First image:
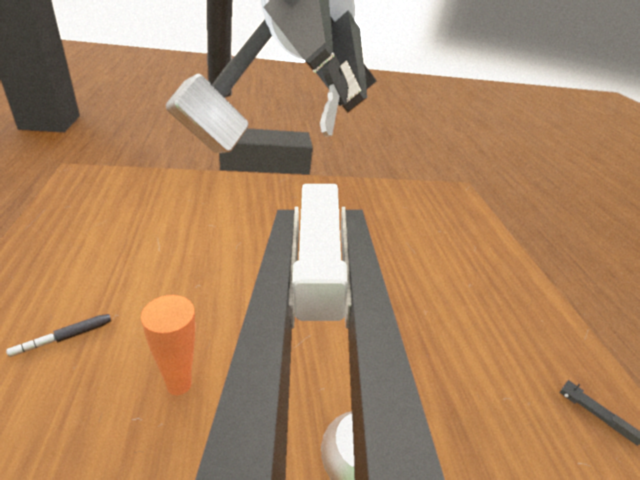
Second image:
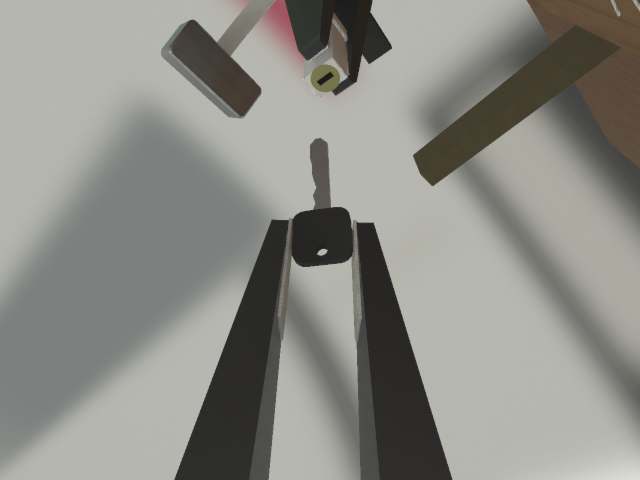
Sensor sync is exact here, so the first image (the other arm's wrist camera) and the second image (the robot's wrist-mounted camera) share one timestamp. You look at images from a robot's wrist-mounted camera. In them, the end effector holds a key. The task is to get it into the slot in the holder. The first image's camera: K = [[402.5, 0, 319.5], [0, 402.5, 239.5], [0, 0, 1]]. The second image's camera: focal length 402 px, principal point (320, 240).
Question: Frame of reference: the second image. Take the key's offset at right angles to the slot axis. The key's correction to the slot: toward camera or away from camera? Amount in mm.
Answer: Toward camera, 4.9 mm.
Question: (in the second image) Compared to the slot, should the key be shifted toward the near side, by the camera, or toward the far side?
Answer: Toward the near side, 4.9 mm.
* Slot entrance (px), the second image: (325, 78)
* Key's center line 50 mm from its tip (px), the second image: (322, 251)
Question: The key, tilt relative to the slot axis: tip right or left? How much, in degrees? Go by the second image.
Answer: Left, 1°
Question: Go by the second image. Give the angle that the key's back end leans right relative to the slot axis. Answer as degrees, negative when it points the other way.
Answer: 1
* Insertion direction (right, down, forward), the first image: [0.00, 0.72, -0.69]
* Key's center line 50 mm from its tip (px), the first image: (337, 73)
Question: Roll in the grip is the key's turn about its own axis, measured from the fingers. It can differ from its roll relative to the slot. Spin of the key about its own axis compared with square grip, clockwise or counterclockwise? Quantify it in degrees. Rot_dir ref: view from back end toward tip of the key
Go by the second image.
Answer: Counterclockwise, 12°
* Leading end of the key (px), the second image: (318, 140)
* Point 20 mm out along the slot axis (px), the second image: (325, 104)
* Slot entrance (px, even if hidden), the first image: (320, 202)
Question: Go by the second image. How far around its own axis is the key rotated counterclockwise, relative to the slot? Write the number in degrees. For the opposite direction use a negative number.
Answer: -27
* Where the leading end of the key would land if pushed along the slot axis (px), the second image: (318, 88)
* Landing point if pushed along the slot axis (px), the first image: (326, 190)
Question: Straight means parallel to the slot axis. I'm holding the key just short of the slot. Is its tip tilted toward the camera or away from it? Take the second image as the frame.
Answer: Toward the camera.
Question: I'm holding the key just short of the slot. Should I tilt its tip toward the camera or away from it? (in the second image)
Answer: Away from the camera.
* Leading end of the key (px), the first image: (325, 133)
